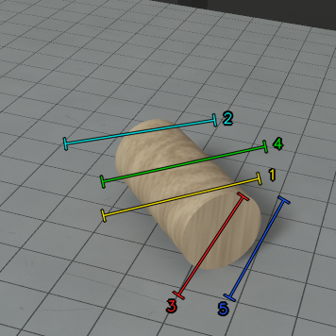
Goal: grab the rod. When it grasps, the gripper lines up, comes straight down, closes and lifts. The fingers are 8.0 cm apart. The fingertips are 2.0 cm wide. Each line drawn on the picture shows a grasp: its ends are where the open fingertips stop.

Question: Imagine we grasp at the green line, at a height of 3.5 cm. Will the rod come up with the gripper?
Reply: No
